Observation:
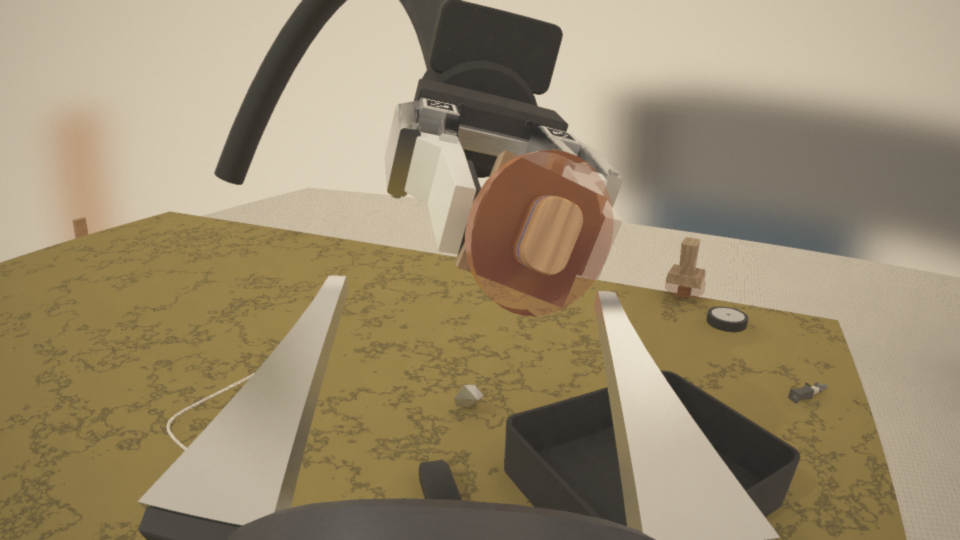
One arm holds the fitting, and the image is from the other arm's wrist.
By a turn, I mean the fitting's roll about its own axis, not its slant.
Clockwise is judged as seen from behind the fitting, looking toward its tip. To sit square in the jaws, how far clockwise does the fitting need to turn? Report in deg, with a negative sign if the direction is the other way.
11
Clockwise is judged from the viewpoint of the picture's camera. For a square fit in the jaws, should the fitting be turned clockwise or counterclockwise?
Counterclockwise
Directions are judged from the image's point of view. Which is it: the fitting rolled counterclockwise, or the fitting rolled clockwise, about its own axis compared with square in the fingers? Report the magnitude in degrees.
11° clockwise
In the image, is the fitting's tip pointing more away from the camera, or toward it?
Toward
